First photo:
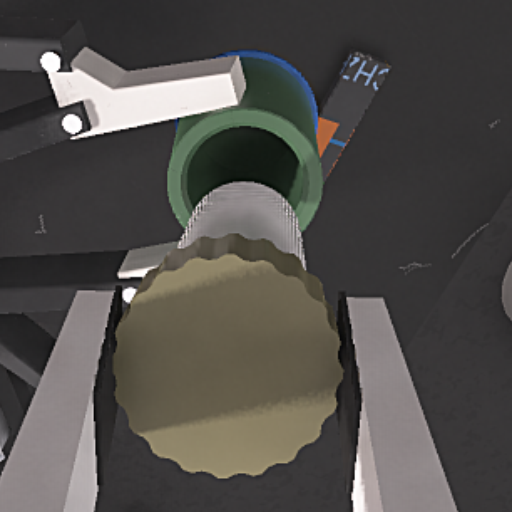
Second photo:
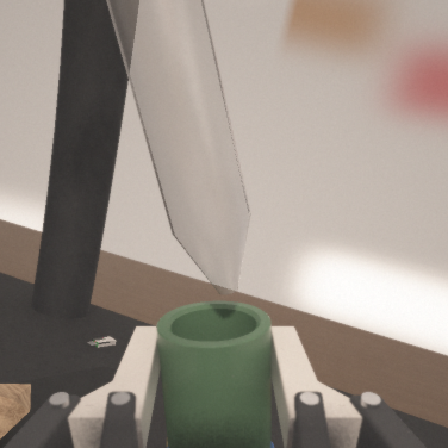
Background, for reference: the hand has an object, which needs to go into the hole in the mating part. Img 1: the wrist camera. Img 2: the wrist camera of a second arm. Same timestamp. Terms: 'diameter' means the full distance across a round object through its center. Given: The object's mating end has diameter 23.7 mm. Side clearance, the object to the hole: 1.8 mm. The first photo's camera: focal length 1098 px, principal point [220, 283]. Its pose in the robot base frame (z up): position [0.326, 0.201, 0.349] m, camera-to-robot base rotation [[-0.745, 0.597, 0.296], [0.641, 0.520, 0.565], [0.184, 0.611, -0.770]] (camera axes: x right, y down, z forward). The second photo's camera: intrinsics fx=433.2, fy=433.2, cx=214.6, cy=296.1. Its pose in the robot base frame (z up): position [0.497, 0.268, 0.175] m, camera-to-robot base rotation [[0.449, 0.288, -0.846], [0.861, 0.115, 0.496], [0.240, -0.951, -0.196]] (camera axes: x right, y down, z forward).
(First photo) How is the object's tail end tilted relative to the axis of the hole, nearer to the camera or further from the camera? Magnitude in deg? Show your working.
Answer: If it were straight, the object would be seen about 21° from end-on
It's seen about 10° from end-on
Its tail end leans 21 - 10 = 11° nearer to the camera, so its tip points further from the camera
Final answer: nearer, 11 degrees
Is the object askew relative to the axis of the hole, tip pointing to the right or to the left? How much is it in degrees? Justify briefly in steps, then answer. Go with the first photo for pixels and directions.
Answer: Tip at [245, 221]
50 mm back along its center line: [239, 268]
If it were straight, that would be at [243, 320]
The difference has a component of 5.3 px to the left
At about 5.49 px/mm, that's 5.3 / 5.49 = 1.0 mm
Its tail end leans asin(1.0 / 50) = 1° that way, so its tip points to the right
Final answer: right, 1 degree
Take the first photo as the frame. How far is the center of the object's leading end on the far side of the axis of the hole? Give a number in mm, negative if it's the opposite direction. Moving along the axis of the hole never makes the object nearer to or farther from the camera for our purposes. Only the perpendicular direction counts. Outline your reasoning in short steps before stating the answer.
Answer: The first photo: tip at [245, 221], hole at [244, 184]
The second photo: tip at [228, 291], hole at [213, 320]
Let g be the gap along the axis, d the offset away from the first photo's camera, and s the offset to the right in the first photo
s ≈ 0.5 mm
In the first photo it looks 8.1 mm out along the axis: 0.33 g + 0.94 d = 8.1
In the second photo it looks 8.8 mm out along the axis: 0.92 g - 0.12 d + 0.38 s = 8.8
Solving: g = 10.0 mm, d = 5.1 mm
Final answer: +5.1
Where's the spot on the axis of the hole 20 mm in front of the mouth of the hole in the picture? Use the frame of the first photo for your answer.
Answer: [243, 215]
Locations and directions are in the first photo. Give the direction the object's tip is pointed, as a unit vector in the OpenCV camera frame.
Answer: [0.04, -0.22, 0.97]
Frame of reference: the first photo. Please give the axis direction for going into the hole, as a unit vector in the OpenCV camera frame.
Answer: [0.03, -0.42, 0.91]
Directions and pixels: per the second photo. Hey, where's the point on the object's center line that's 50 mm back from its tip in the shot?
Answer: [185, 120]
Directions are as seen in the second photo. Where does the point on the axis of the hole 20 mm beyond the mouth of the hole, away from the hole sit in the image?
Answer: [210, 259]
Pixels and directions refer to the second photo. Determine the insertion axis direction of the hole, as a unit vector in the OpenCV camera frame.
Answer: [0.04, 0.94, 0.34]
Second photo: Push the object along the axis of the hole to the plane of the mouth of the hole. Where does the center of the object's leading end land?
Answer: [229, 321]
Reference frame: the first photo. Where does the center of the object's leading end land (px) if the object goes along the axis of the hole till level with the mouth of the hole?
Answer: [246, 205]
